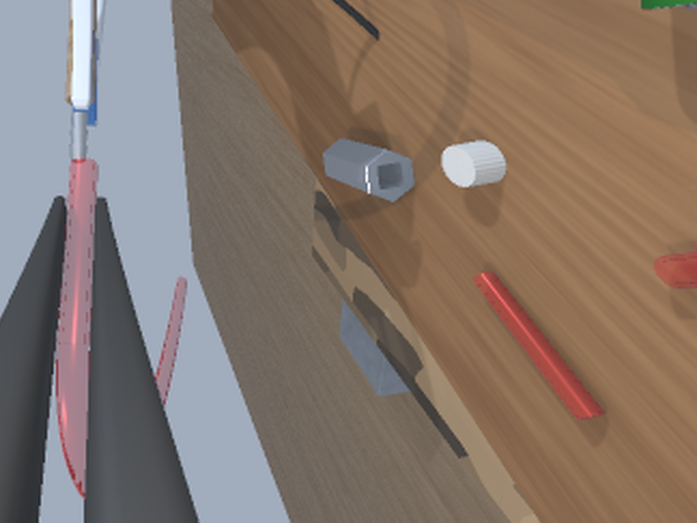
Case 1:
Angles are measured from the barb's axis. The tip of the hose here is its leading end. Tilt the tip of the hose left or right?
Left

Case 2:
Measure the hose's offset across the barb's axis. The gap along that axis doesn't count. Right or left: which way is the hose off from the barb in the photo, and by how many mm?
Right, 2.1 mm
